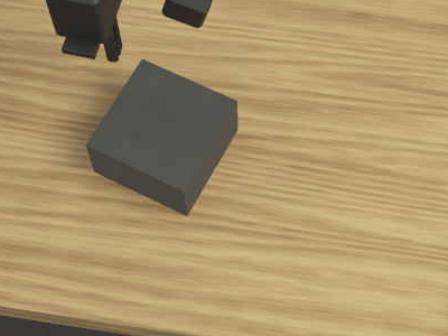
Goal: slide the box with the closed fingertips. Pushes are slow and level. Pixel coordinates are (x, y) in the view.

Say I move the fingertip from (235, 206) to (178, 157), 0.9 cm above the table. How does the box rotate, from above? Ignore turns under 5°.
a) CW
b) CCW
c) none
c
